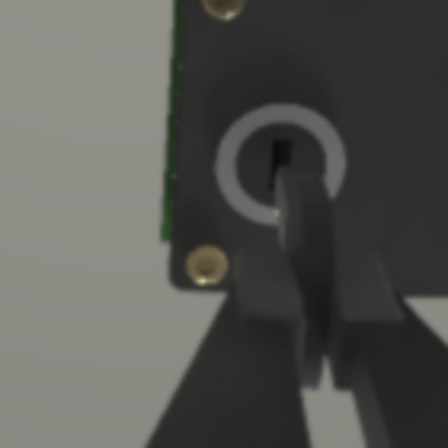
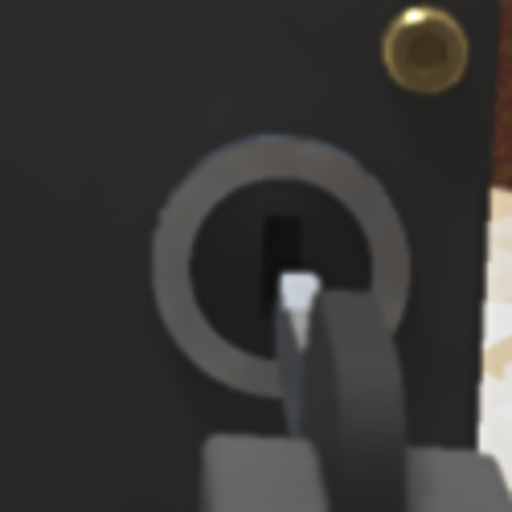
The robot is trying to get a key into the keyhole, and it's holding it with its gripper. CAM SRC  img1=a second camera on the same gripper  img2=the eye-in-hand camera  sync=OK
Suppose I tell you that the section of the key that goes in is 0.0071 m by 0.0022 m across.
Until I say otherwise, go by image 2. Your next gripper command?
It's lined up and straight, so guide it straight in.
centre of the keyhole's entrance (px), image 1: [280, 165]
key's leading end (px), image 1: [283, 185]
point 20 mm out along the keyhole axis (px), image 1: [291, 211]
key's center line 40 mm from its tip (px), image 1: [308, 301]
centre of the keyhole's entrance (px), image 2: [280, 269]
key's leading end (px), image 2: [293, 307]
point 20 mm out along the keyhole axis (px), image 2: [304, 370]
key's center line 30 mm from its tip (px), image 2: [337, 490]
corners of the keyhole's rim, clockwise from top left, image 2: [263, 213], [303, 216], [298, 324], [258, 321]
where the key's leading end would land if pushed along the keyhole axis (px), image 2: [284, 266]
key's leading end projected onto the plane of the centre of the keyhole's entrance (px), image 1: [279, 166]
